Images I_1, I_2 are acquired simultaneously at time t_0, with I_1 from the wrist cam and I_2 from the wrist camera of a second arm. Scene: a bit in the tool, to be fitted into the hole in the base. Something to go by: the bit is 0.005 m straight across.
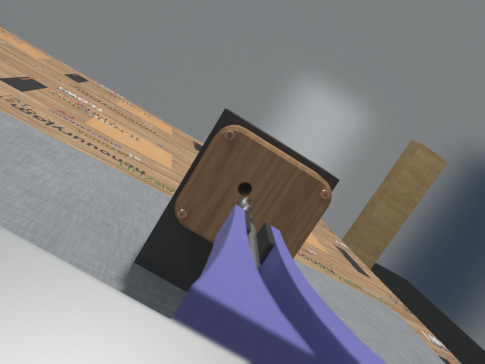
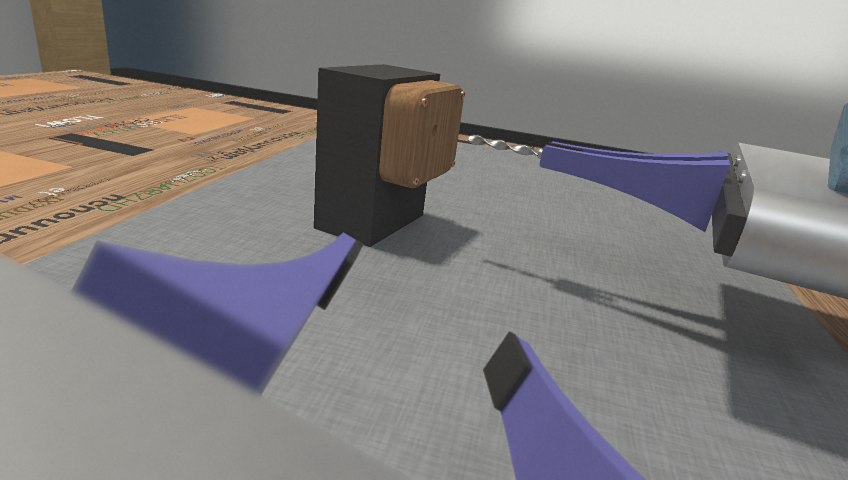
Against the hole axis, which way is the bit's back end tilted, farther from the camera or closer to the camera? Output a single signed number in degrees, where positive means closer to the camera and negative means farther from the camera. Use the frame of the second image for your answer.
0

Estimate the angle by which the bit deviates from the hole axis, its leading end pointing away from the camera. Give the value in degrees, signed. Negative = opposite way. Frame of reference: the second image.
0

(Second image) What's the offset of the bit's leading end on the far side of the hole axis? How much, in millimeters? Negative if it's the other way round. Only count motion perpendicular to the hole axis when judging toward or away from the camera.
-0.1
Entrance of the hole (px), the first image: (244, 189)
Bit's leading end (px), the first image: (245, 200)
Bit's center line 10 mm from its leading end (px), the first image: (245, 206)
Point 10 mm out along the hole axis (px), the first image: (245, 194)
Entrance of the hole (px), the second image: (435, 131)
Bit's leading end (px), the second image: (469, 138)
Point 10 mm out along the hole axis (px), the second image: (451, 134)
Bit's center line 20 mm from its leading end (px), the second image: (505, 146)
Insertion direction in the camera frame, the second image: [-0.88, -0.28, 0.38]
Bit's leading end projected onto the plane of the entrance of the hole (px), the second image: (435, 131)
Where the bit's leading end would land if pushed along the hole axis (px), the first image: (244, 189)
